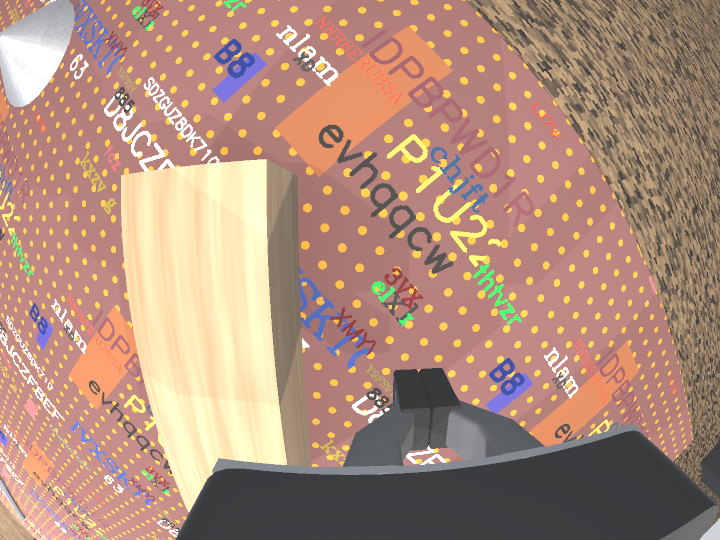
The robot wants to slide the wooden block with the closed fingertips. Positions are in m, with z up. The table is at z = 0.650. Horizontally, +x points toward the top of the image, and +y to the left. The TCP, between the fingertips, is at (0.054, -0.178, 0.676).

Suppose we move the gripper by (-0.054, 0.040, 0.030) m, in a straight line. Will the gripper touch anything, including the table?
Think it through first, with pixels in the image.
Path of the gripper's tip: (417, 387) to (315, 533)
Height above the table: 0.026 m to 0.057 m
Nothing is in the way.
Answer: No.
